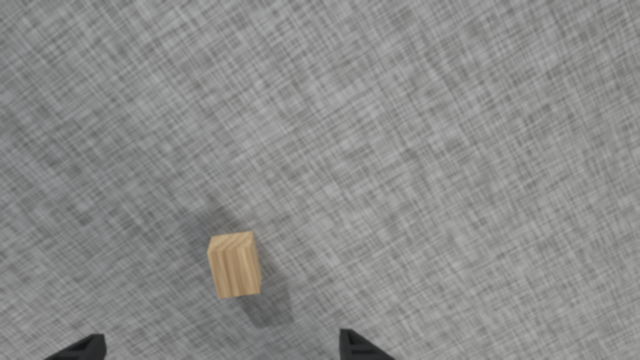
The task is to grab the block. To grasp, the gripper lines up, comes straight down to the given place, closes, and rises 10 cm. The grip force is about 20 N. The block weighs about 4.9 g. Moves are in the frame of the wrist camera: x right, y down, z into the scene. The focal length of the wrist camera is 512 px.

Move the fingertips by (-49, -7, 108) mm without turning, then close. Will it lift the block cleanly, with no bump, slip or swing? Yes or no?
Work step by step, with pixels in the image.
Open fingertips: (96, 258) and (231, 257)
Their height above the table: 4 mm
Way in: a finger hits the block at (235, 264).
Answer: No

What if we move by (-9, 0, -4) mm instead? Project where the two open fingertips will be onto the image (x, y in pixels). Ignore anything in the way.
(65, 347) and (306, 341)

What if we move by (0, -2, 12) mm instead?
(122, 324) and (337, 319)

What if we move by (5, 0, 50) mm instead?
(174, 300) and (347, 297)

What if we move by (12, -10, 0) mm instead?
(150, 305) and (382, 301)

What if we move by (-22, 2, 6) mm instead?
(37, 342) and (263, 337)

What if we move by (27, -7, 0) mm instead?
(204, 317) and (435, 313)
